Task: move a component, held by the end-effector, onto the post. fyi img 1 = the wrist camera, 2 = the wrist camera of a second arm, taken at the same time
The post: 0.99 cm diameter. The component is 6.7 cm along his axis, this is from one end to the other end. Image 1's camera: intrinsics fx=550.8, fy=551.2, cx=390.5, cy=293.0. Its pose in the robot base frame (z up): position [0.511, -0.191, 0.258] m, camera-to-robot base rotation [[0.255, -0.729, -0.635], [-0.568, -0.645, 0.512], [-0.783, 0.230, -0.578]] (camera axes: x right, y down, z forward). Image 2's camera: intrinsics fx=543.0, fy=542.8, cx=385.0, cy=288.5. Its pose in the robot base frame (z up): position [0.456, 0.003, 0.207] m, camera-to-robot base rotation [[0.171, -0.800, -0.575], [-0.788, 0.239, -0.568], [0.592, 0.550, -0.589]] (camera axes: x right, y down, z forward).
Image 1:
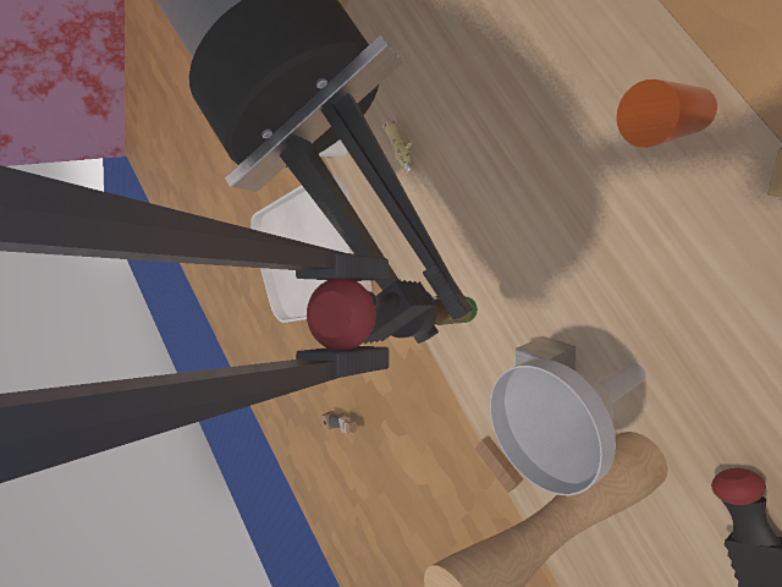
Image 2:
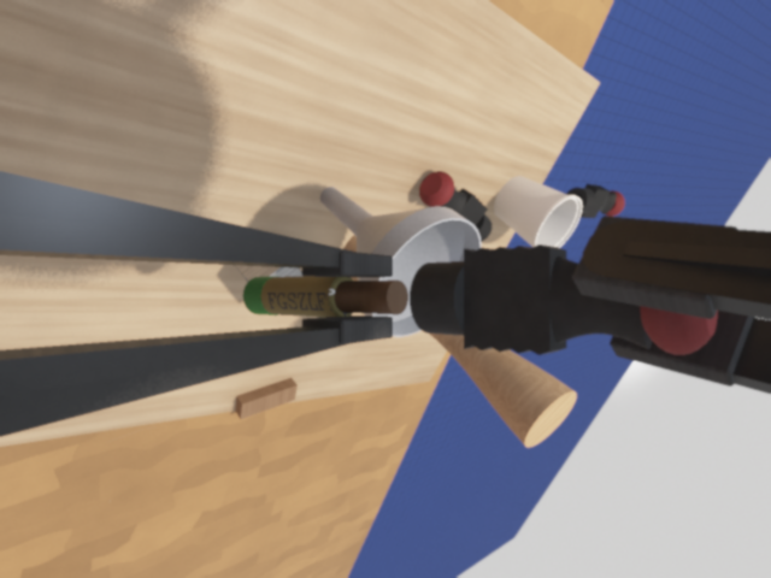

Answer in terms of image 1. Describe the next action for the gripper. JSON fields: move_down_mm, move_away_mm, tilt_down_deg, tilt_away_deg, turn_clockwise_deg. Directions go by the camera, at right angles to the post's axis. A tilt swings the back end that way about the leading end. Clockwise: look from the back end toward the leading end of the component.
{"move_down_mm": 0.0, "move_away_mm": 0.0, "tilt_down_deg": 0, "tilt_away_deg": 0, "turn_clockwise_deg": 0}
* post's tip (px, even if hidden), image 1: x=423, y=310
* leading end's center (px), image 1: x=413, y=311
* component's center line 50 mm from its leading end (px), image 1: x=357, y=313
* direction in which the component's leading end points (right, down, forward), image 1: [0.39, 0.02, 0.92]
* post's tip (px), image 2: x=397, y=297
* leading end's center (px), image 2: x=430, y=297
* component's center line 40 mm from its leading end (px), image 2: x=576, y=299
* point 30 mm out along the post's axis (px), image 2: x=491, y=298
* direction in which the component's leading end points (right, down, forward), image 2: [-0.77, 0.00, 0.64]
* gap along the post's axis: 0.0112 m
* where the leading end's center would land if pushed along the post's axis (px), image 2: x=397, y=297
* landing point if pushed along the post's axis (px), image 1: x=423, y=311
